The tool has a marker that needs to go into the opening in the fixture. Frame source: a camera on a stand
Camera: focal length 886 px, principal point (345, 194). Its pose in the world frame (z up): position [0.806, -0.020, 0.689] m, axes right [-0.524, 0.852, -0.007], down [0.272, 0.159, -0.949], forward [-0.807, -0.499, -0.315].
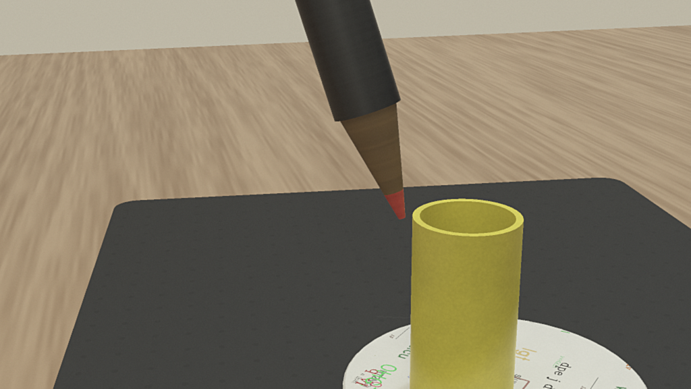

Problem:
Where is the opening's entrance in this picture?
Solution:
(467, 216)
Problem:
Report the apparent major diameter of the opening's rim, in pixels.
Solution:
96
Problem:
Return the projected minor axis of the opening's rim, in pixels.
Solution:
32
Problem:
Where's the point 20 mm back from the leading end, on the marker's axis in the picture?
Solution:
(375, 134)
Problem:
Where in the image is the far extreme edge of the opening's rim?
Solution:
(466, 201)
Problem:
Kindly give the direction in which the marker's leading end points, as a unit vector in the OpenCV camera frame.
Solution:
[0.31, 0.93, 0.18]
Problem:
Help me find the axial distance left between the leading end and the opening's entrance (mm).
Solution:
3
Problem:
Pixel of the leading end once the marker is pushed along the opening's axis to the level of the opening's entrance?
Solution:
(401, 231)
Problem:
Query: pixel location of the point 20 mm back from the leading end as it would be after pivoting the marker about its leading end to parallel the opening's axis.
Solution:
(403, 131)
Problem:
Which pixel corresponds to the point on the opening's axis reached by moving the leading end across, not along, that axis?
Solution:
(468, 204)
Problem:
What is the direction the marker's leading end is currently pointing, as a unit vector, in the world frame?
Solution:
[-0.05, 0.32, -0.95]
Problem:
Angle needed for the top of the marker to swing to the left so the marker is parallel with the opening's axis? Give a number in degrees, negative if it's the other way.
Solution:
-18
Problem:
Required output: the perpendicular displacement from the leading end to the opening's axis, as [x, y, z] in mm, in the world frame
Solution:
[-16.4, 8.8, 0.0]
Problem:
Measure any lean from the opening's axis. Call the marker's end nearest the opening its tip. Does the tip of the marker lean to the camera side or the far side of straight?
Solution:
It leans to the camera side, by 5°.
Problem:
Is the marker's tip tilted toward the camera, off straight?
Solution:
Yes.
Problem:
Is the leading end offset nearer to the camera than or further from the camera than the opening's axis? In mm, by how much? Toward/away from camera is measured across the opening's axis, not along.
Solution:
11 mm nearer
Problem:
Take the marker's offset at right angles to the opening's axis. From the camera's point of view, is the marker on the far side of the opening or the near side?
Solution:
The near side
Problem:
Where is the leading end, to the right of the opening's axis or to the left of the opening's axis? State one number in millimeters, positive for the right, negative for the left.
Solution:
-15
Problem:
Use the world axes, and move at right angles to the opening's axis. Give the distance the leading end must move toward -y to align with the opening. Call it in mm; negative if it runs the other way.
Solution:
-9
